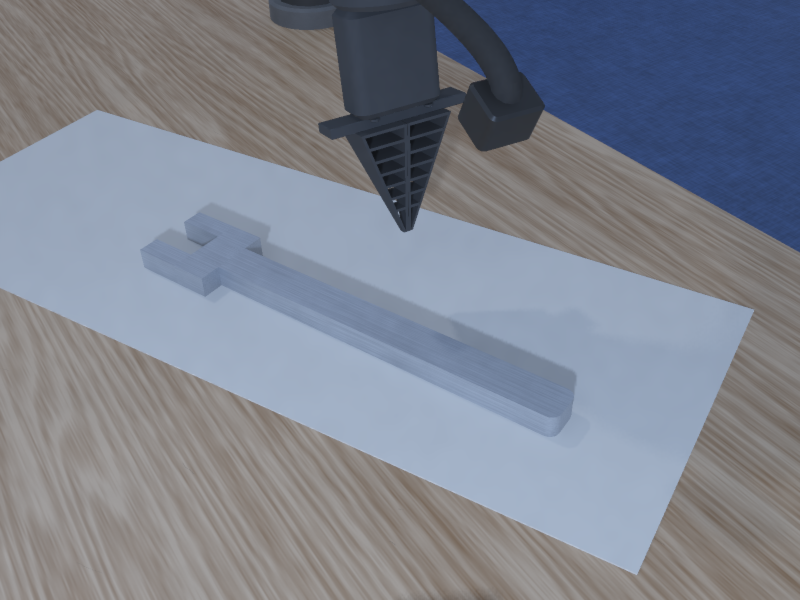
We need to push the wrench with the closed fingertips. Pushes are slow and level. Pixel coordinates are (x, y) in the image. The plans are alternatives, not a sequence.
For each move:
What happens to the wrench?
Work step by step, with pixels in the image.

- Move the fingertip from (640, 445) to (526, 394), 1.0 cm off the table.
Center of mass: (326, 308)
The line of the push goes through the center of mass.
That leaves almost no lever to turn it.
Answer: It slides along with almost no turn.

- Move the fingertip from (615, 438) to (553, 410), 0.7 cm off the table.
Center of mass: (326, 308)
The line of the push goes through the center of mass.
That leaves almost no lever to turn it.
Answer: It slides along with almost no turn.

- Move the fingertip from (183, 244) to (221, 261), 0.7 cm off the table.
Center of mass: (326, 308)
The line of the push goes through the center of mass.
That leaves almost no lever to turn it.
Answer: It slides along with almost no turn.

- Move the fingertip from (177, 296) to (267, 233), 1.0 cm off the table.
Center of mass: (326, 308)
Looking along the push, its line passes 8.2 cm left of the center of mass.
Pushing on the left turns it clockwise.
Answer: It slides, and turns clockwise by about 25° (seen from above).

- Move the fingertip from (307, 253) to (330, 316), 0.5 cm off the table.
Center of mass: (326, 308)
Looking along the push, its line passes 0.1 cm left of the center of mass.
That leaves almost no lever to turn it.
Answer: It slides along with almost no turn.
